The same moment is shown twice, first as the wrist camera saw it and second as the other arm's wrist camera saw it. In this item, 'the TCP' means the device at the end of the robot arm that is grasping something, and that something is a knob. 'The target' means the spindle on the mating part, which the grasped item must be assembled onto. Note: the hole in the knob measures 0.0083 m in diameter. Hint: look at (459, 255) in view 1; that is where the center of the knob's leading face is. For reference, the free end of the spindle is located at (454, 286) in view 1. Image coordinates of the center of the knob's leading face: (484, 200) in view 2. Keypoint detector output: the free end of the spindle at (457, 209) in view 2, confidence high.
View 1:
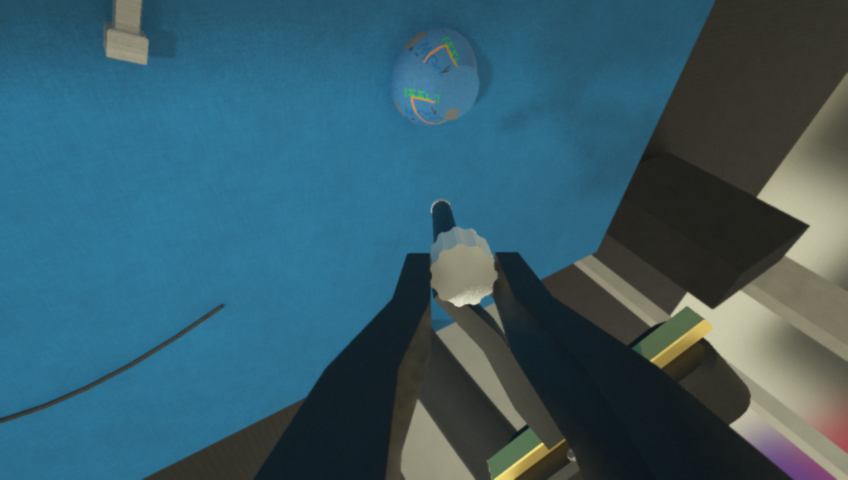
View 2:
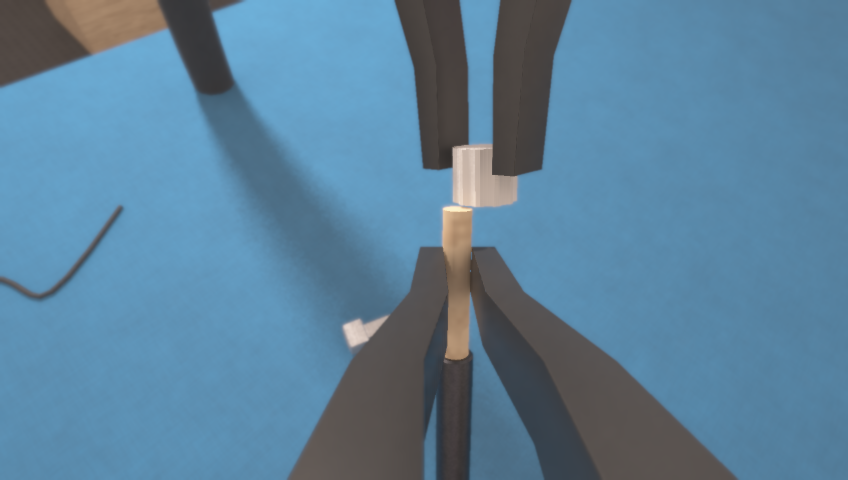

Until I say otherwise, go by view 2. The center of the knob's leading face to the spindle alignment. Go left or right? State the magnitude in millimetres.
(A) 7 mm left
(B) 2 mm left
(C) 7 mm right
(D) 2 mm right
A
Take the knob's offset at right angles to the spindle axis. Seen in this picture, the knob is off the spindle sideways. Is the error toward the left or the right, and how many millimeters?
Toward the right, 7 mm
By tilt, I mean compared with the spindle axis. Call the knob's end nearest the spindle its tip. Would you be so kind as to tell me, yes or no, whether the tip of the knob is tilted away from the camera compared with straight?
Yes
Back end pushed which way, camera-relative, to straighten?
Away from the camera.
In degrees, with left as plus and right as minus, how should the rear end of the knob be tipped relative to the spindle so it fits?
-2°
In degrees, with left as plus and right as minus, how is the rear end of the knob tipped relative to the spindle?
+2°
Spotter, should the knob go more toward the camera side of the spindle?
Yes
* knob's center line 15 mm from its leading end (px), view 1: (463, 275)
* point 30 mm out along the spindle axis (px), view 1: (462, 333)
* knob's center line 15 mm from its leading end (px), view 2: (484, 147)
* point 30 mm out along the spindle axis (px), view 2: (459, 92)
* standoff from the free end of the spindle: 1 mm
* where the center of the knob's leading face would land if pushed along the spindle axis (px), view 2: (484, 204)
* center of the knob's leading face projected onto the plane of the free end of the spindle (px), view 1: (459, 254)
